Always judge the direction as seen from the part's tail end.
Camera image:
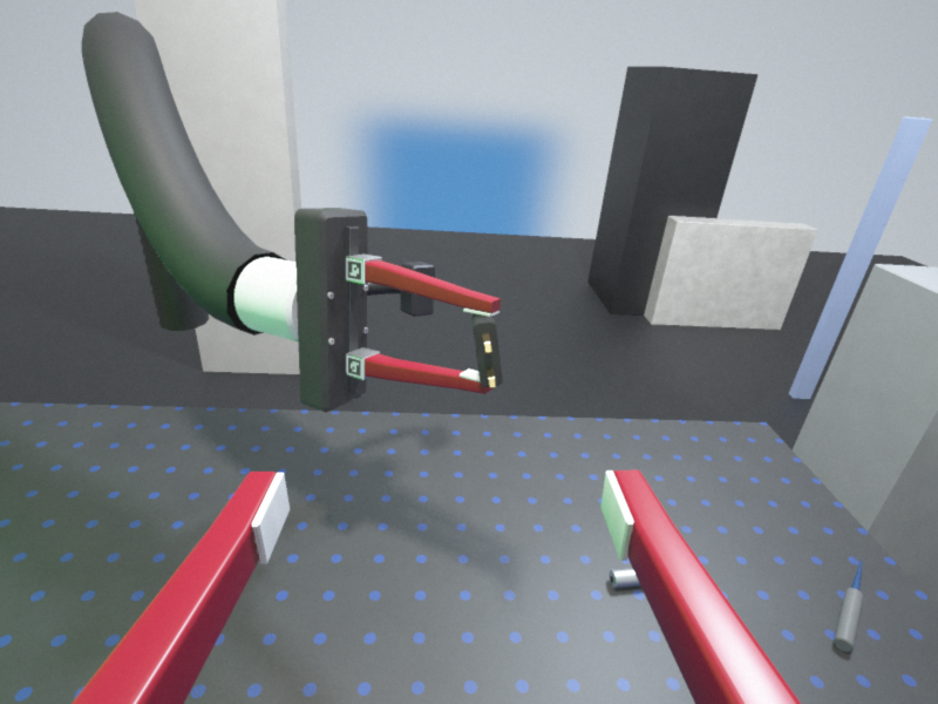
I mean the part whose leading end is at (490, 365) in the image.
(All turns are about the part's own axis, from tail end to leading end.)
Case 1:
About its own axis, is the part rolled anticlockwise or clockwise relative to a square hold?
clockwise

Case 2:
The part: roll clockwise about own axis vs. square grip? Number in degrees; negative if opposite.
11
